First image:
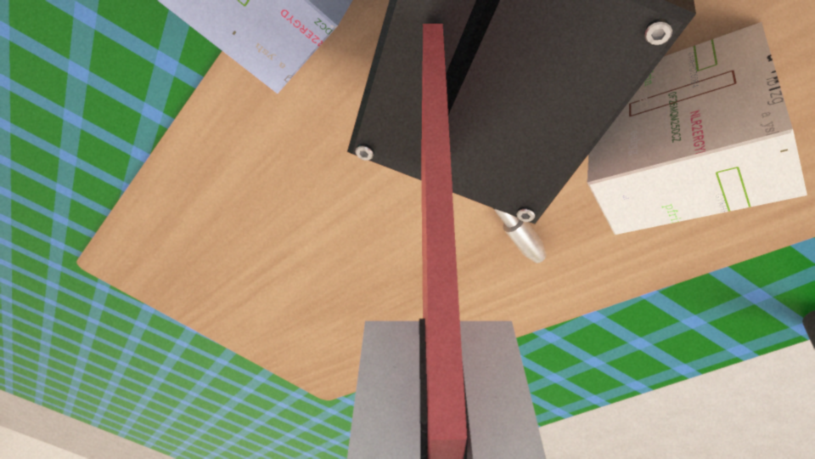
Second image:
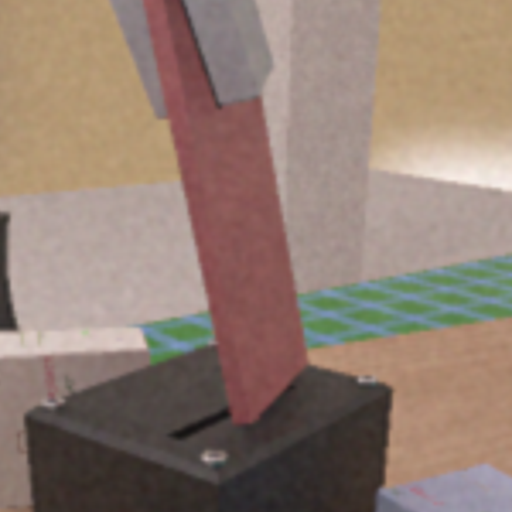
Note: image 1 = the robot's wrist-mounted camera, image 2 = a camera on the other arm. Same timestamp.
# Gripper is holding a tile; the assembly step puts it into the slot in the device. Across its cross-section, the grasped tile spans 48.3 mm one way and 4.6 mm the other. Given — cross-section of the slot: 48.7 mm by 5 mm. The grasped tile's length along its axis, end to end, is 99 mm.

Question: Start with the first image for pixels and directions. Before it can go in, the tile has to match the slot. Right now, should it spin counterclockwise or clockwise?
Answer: clockwise

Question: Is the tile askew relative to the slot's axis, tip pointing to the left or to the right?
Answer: Left

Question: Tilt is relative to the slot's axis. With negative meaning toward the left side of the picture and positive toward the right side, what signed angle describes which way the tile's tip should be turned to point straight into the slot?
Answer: +12°

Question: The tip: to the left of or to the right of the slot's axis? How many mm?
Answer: 3.8 mm left

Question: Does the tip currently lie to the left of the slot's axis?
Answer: Yes

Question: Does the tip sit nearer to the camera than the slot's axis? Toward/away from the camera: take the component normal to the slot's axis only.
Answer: No

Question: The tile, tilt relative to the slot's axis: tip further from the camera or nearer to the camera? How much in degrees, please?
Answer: 3° further
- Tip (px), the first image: (430, 107)
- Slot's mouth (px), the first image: (458, 68)
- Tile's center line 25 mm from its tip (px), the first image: (432, 171)
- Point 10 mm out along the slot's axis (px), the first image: (451, 92)
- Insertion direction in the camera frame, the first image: [0.22, -0.75, 0.62]
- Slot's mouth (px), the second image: (235, 409)
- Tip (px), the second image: (274, 391)
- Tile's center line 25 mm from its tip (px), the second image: (256, 298)
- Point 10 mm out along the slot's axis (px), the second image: (235, 372)
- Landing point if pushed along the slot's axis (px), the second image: (274, 397)
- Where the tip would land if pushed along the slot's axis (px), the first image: (432, 103)

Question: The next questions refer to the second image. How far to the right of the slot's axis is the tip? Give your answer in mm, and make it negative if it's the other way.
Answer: 10.1

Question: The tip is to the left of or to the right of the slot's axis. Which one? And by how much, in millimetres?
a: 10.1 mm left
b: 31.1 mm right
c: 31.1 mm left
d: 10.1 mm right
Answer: d
